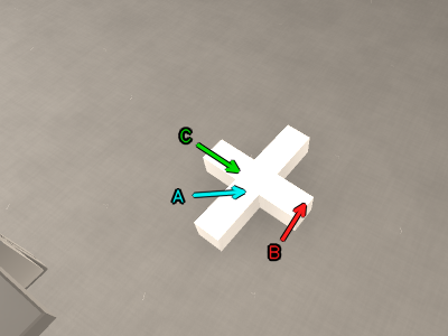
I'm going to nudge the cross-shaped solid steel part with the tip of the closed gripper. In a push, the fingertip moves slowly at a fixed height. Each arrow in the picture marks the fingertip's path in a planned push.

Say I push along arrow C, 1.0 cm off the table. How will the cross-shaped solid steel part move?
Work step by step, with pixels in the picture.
The push goes from (198, 145) to (237, 170).
In the picture, it goes mostly right.
The center of mass is at (257, 183).
The push's line passes through the center of mass.
Pushing right, through the center of mass, slides it with almost no turn.
Answer: It slides along with almost no turn.
